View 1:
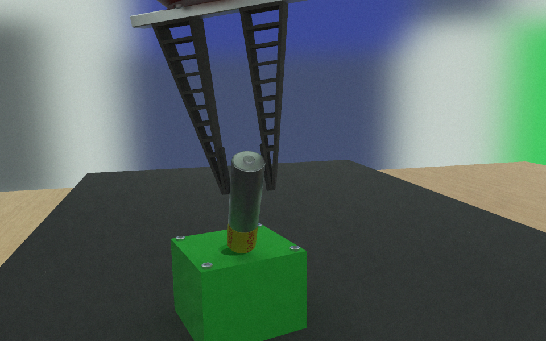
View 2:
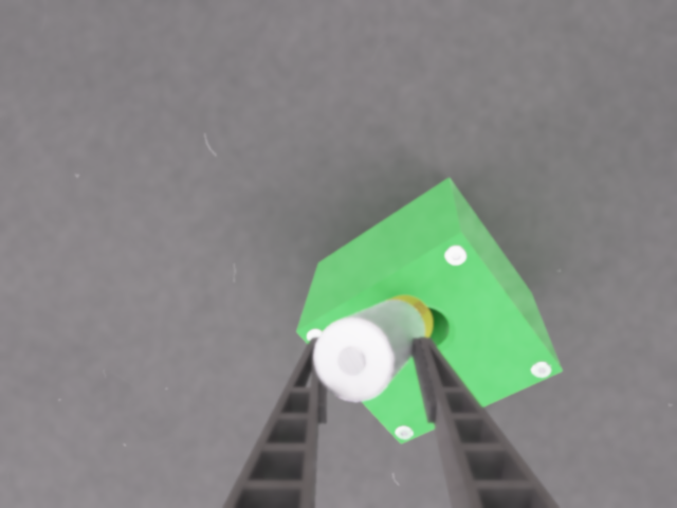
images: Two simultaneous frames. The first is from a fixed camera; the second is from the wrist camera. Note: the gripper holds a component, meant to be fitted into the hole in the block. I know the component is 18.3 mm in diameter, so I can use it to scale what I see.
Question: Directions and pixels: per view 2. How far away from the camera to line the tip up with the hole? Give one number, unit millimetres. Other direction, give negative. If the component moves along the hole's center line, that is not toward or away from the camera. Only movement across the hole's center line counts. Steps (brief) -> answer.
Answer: View 2: tip at (405, 322), hole at (423, 331)
View 1: tip at (241, 242), hole at (235, 249)
Let g be the gap along the axis, d the offset away from view 2's camera, and s the offset to the right in view 2
s ≈ -6.1 mm
In view 2 it looks -3.3 mm out along the axis: 0.58 g + 0.81 d + 0.02 s = -3.3
In view 1 it looks 3.9 mm out along the axis: 0.94 g + 0.34 d + 0.07 s = 3.9
Solving: g = 8.1 mm, d = -9.7 mm
Answer: 9.7

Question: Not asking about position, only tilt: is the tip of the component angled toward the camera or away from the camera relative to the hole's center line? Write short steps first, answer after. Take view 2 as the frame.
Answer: Tip at (405, 322)
50 mm back along its center line: (369, 348)
If it were straight, that would be at (404, 435)
The difference has a component of 69.6 px toward the camera
At about 3.07 px/mm, that's 69.6 / 3.07 = 22.7 mm
Its rear end leans asin(22.7 / 50) = 27° that way, so its tip points away from the camera
Answer: away

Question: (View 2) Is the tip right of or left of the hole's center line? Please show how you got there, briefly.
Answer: Tip at (405, 322), hole at (423, 331)
Gap along the axis ≈ 8.1 mm
Pushed straight in, it lands at (405, 308)
Its miss has a component of 17.2 px left
Scale that way ≈ 2.84 px/mm
Offset = 17.2 / 2.84 = 6.1 mm
Answer: left

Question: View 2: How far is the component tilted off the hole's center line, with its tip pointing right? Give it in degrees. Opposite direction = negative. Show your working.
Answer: Tip at (405, 322)
50 mm back along its center line: (369, 348)
If it were straight, that would be at (404, 435)
The difference has a component of 32.6 px left
At about 4.01 px/mm, that's 32.6 / 4.01 = 8.1 mm
Its rear end leans asin(8.1 / 50) = 9° that way, so its tip points right
Answer: 9
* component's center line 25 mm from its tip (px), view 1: (243, 214)
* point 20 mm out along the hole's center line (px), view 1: (234, 219)
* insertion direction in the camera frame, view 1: [0.01, 0.98, 0.18]
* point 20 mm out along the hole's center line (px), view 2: (425, 367)
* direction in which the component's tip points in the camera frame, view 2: [0.30, 0.00, 0.95]
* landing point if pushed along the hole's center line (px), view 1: (241, 254)
